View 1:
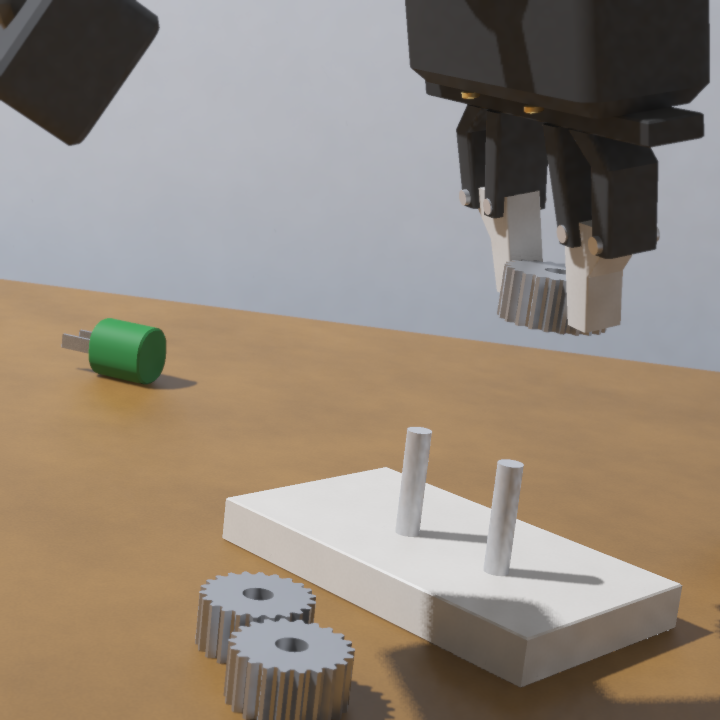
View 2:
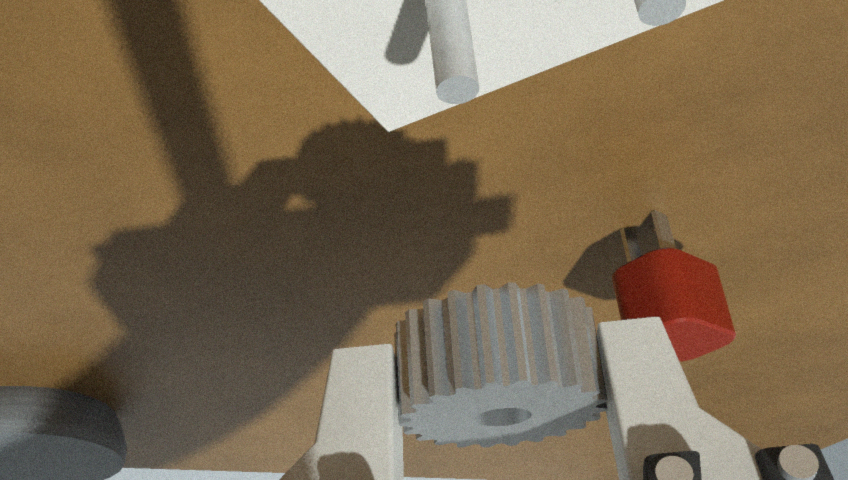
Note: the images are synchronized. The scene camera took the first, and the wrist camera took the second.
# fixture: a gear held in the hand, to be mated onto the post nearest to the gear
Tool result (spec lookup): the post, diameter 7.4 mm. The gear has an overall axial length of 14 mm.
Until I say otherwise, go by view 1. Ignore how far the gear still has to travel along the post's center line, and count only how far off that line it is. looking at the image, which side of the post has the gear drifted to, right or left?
right

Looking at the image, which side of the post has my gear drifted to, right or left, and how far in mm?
Right, 5.8 mm

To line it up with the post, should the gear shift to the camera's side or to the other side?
the camera's side
